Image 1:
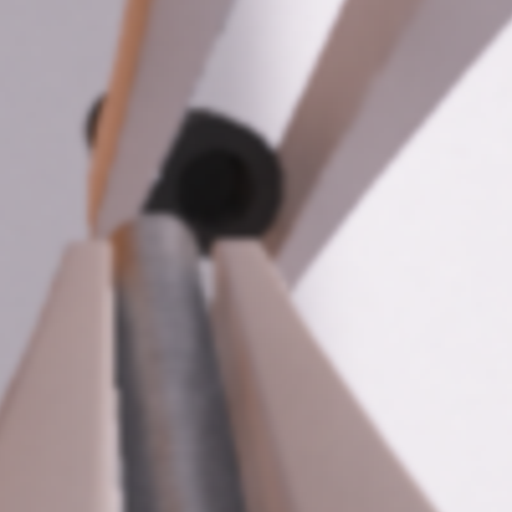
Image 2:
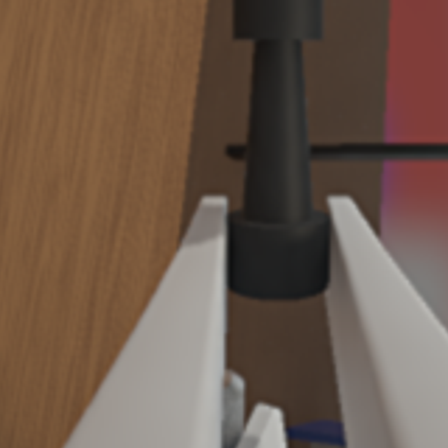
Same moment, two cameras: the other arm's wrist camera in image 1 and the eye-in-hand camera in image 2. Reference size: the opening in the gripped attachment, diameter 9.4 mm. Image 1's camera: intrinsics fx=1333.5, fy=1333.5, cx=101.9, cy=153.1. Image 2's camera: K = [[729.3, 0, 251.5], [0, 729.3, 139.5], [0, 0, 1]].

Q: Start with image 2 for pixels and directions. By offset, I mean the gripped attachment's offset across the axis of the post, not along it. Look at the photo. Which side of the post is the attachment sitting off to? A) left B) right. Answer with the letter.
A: B

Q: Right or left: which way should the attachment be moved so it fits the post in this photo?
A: left

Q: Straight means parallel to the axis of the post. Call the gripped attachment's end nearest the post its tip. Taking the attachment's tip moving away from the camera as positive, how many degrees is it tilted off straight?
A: -19°

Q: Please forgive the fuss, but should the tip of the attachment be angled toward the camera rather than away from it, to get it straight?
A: No

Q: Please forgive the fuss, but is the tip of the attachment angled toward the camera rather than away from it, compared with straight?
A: Yes
